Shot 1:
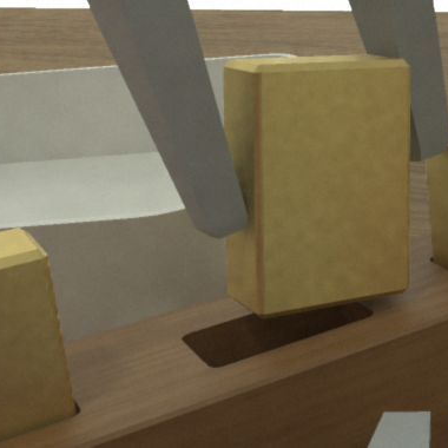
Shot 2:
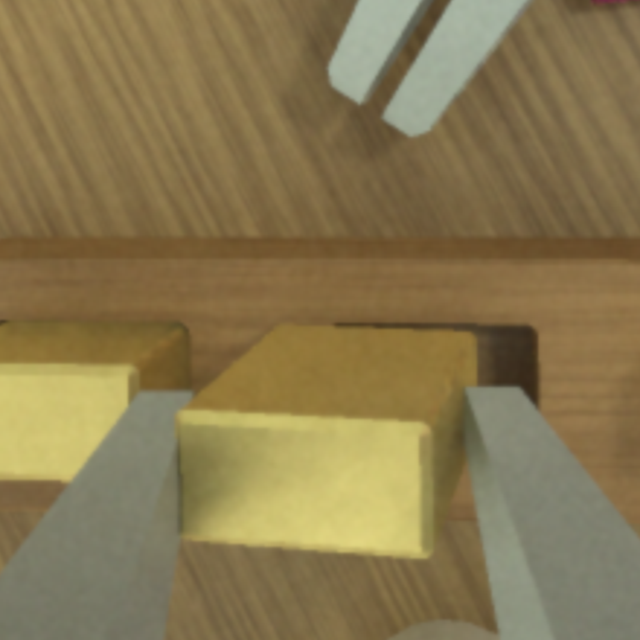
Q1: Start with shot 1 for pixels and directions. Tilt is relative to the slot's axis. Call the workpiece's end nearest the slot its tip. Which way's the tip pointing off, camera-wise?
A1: Toward the camera.

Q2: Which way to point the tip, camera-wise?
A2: Away from the camera.

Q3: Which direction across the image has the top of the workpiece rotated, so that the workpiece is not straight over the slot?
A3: Right

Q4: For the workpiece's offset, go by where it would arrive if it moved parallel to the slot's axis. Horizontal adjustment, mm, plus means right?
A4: -6.4 mm

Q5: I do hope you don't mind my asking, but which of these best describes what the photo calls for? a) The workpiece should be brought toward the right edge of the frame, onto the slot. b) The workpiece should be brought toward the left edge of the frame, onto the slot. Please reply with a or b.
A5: b

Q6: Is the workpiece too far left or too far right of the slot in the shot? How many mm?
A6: Right, 6.4 mm

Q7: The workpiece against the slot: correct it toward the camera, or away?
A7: toward the camera

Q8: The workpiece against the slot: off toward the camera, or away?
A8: away

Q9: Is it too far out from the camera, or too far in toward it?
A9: Too far out from the camera, 1.8 mm.
